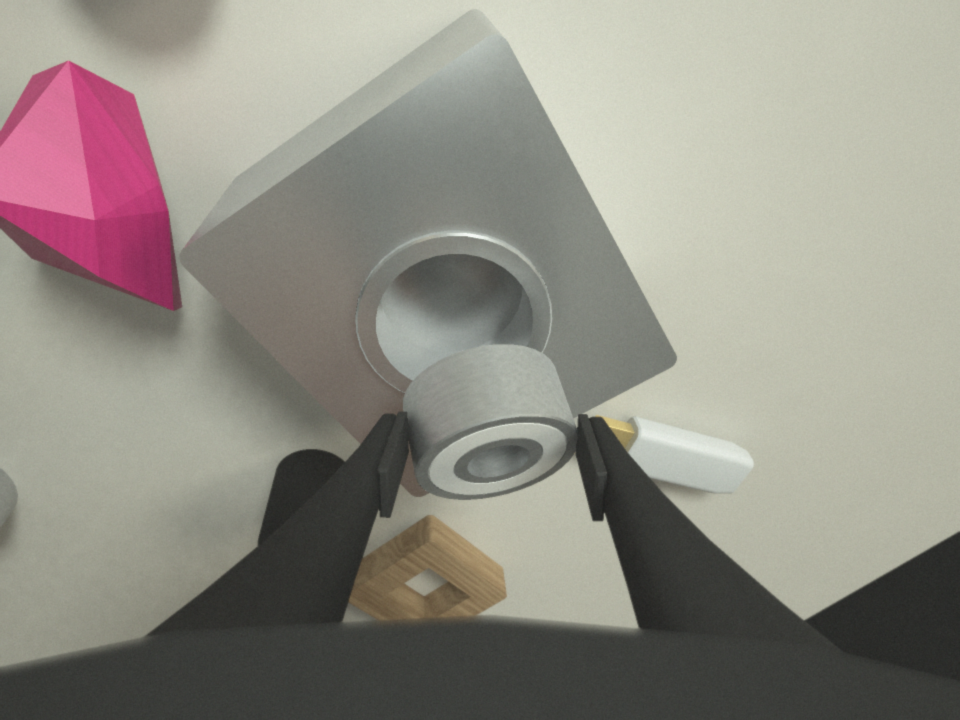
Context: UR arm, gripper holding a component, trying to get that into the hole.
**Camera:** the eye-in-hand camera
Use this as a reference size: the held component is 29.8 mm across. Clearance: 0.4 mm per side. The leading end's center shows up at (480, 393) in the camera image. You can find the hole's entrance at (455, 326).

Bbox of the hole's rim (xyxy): [375, 254, 532, 389]
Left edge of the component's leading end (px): (403, 410)
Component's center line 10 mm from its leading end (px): (492, 439)
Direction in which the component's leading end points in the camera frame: [-0.22, -0.79, 0.58]
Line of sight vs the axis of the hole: 31 deg
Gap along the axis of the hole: 9.9 mm
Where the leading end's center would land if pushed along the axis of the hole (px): (476, 364)
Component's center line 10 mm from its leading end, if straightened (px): (485, 427)

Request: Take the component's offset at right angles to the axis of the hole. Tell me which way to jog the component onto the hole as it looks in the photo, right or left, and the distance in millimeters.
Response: Left, 3.3 millimeters

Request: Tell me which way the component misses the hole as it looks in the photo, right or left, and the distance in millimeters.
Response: Right, 3.3 millimeters

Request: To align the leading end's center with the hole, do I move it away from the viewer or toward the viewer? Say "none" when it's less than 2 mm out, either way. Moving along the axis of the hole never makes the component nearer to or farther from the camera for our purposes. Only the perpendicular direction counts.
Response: Toward

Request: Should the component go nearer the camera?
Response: Yes

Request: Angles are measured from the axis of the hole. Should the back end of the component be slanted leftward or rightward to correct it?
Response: It should be slanted leftward.

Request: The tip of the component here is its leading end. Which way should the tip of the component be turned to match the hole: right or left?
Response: Right

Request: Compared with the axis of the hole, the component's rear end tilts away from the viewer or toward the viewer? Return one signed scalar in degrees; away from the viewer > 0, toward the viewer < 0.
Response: 21

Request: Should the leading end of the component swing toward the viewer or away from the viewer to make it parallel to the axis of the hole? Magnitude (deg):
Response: 21 deg away
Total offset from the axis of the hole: 10.1 mm
